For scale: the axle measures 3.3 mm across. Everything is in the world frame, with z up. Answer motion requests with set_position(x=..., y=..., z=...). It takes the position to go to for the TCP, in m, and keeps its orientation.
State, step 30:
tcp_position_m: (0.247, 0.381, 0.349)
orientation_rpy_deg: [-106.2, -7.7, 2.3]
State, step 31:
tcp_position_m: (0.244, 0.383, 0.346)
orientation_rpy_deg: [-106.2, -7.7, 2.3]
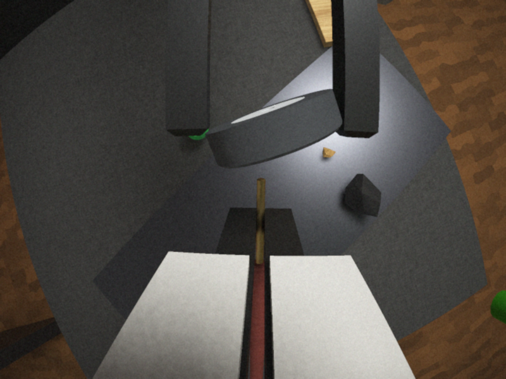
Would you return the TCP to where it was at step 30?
set_position(x=0.247, y=0.381, z=0.349)
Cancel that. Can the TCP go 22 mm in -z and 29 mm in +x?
set_position(x=0.273, y=0.383, z=0.324)
